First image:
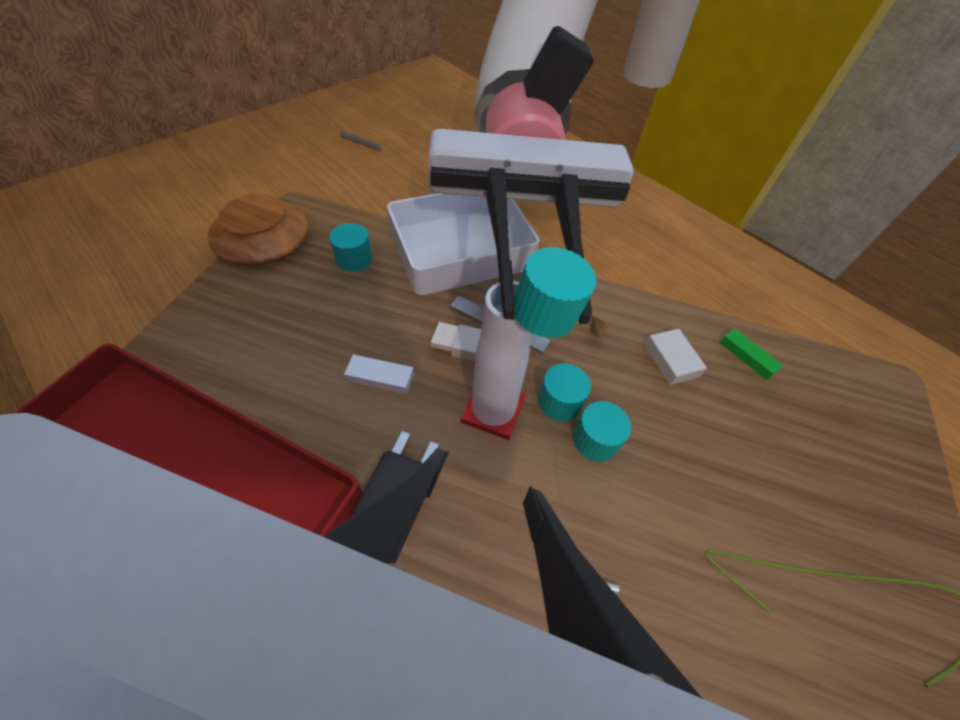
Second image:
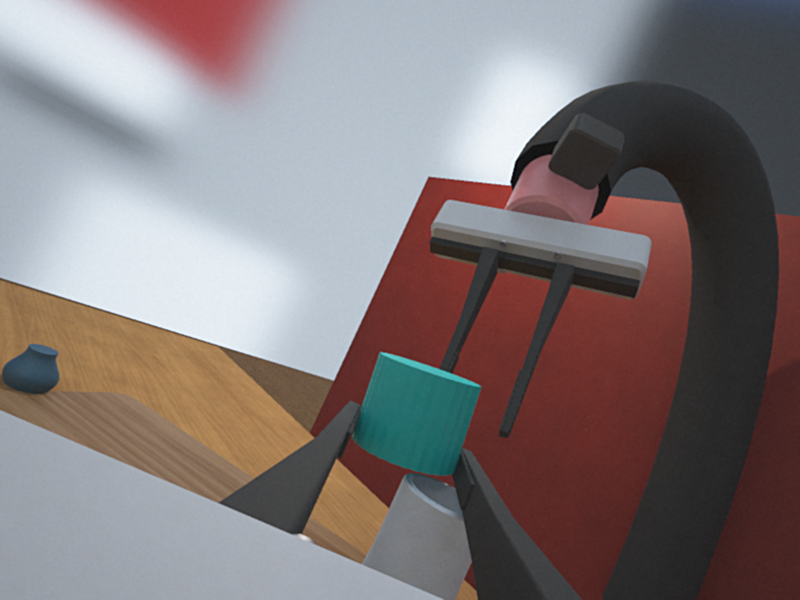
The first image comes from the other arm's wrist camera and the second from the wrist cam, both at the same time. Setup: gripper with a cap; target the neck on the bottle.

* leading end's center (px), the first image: (544, 311)
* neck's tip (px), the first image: (511, 299)
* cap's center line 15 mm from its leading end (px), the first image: (552, 292)
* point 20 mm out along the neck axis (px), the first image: (516, 272)
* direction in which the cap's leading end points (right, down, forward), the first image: [-0.17, 0.55, 0.82]
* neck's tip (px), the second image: (446, 496)
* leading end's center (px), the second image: (402, 453)
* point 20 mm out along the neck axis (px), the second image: (474, 435)
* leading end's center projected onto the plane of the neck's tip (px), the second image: (398, 463)
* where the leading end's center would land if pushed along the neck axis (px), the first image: (543, 315)
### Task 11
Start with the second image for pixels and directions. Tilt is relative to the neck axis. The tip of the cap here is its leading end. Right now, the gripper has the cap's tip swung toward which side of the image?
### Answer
Right
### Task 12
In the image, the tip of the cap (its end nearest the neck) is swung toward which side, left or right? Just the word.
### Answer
right
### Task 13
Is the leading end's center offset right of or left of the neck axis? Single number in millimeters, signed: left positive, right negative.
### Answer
17.8
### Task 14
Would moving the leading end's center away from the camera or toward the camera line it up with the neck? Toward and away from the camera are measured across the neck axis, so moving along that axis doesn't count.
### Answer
toward
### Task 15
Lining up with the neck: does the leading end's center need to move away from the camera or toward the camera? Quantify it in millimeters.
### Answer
toward, 8.5 mm
